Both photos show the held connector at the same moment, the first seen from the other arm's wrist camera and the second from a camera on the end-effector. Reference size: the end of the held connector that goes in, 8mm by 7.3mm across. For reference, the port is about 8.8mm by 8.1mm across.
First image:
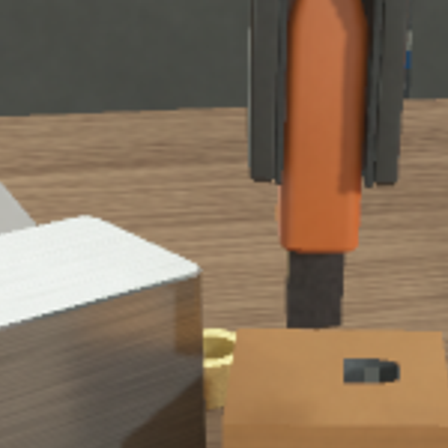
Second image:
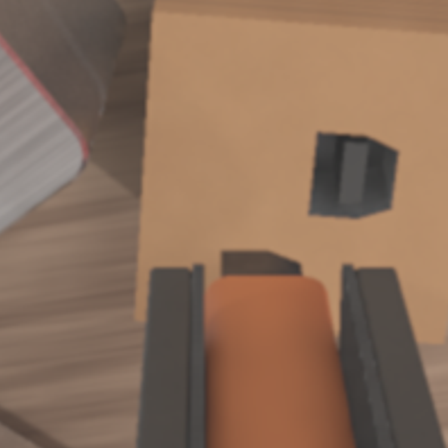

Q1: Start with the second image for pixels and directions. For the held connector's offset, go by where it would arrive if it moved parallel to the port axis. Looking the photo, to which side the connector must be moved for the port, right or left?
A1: Right
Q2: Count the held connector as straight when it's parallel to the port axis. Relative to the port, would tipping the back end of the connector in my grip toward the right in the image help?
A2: No
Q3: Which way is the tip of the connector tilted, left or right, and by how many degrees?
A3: Left, 1.9 degrees
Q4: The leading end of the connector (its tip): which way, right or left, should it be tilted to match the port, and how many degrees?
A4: Right, 1.9°
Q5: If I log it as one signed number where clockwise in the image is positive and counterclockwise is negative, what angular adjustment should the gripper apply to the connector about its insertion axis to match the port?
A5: 4.0°
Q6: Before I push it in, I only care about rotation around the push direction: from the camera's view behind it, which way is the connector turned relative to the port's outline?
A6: Counterclockwise
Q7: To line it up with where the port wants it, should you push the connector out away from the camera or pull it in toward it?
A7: Pull in
